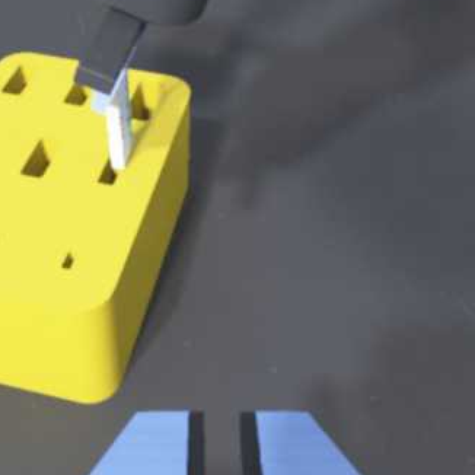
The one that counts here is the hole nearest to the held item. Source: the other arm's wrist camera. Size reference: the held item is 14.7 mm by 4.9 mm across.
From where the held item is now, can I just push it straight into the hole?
Not yet. Swing the held item's back end 3° away from the viewer, pivoting on its tip. Turn it 2° clockwise, as seen from its back end. Move the held item 5.0 mm to the left and 6.6 mm toward the viewer. Then slide it straight in.
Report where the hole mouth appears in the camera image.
[111, 169]
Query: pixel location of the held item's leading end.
[123, 156]
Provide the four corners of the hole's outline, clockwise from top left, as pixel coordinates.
[109, 154], [126, 157], [113, 186], [96, 182]
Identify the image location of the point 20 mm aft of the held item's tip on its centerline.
[119, 121]
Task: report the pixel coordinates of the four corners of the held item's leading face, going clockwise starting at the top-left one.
[122, 144], [132, 145], [123, 169], [113, 168]
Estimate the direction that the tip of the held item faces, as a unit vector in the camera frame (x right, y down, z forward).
[-0.02, 0.71, 0.71]
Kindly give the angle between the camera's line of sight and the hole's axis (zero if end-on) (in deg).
46
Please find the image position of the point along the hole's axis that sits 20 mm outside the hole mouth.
[108, 132]
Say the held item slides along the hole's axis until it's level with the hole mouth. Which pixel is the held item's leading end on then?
[123, 157]
